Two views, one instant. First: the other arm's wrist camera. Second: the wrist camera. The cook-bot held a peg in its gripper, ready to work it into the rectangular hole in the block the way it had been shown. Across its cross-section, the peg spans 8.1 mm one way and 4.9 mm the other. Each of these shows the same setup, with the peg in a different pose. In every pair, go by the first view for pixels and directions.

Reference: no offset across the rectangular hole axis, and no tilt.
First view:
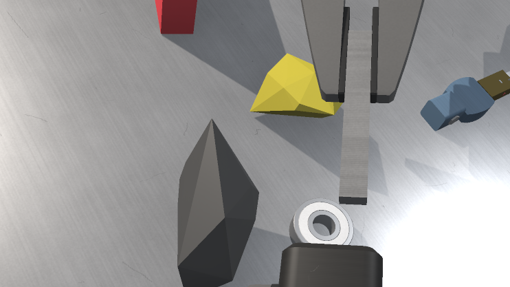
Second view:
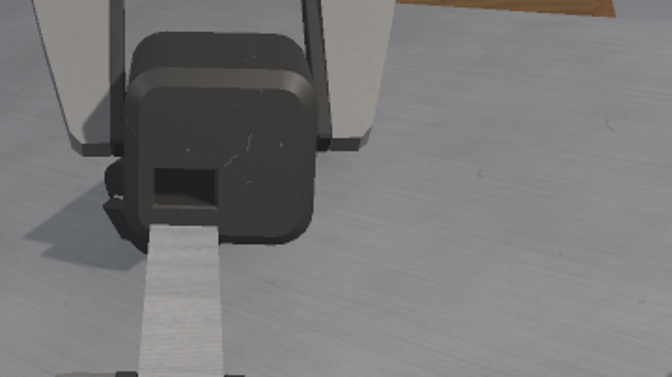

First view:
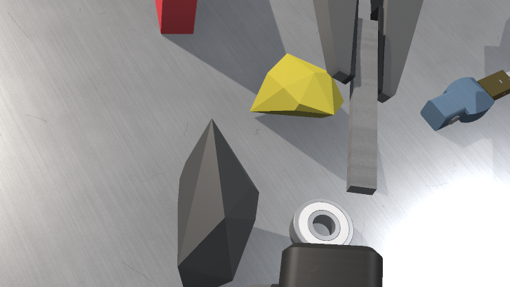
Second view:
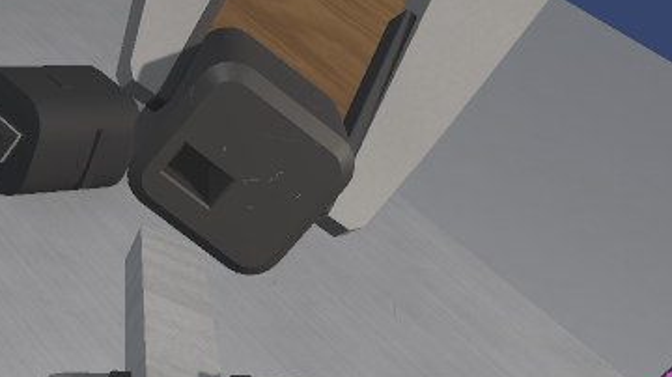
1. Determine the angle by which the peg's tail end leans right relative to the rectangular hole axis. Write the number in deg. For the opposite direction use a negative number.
-0.8

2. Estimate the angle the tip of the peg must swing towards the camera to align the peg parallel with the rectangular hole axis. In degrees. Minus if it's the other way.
3.5

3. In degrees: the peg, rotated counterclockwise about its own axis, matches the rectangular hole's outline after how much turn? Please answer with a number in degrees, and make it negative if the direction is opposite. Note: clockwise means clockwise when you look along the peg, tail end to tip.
-14.5
